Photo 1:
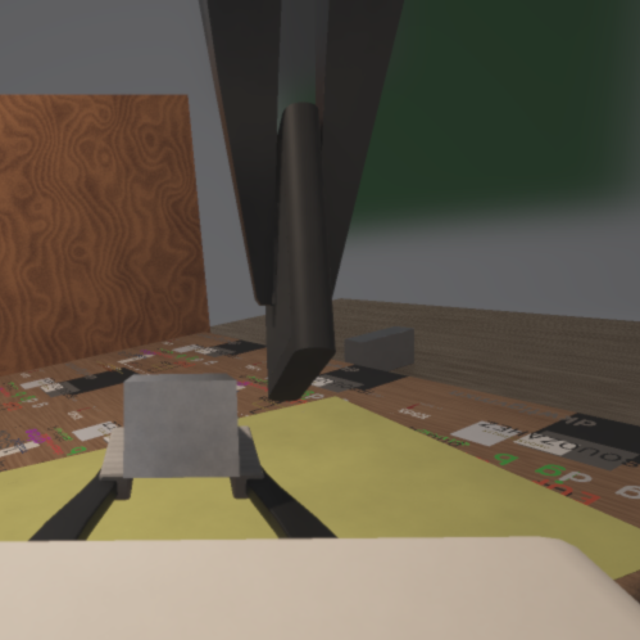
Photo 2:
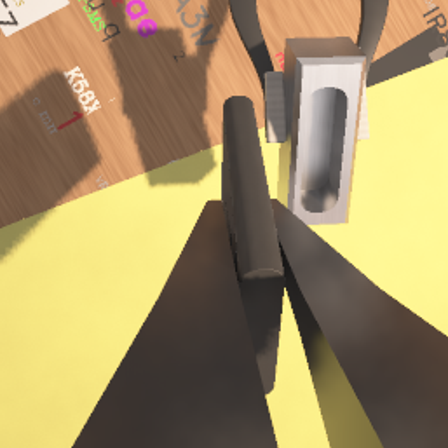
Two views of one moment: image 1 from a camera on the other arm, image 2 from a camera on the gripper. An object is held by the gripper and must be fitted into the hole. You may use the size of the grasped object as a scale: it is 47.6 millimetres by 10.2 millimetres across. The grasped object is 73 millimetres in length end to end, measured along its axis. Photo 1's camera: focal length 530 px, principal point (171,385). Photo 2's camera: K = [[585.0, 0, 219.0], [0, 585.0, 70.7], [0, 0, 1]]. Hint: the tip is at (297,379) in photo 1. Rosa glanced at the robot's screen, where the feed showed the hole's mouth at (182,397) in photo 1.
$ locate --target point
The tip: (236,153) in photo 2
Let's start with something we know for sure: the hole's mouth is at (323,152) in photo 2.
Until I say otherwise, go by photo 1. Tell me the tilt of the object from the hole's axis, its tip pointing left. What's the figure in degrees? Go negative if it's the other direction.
+1

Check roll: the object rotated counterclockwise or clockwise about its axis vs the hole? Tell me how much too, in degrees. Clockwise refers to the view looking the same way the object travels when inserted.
0°

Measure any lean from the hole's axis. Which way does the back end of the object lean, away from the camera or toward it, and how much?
Away from the camera, 7 degrees.

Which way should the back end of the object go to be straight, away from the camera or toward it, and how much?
Toward the camera, 7 degrees.
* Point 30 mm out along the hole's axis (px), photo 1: (180,296)
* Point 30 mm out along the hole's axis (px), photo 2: (346,201)
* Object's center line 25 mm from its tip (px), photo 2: (242,202)
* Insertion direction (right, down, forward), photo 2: [-0.08, -0.38, 0.92]
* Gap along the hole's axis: 0.0042 m
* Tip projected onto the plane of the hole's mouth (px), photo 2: (235,147)
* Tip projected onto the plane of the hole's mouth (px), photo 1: (298,393)

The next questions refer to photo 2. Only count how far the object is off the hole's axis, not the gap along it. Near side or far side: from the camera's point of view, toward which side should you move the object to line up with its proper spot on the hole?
Far side

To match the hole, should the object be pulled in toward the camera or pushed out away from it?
Pushed out
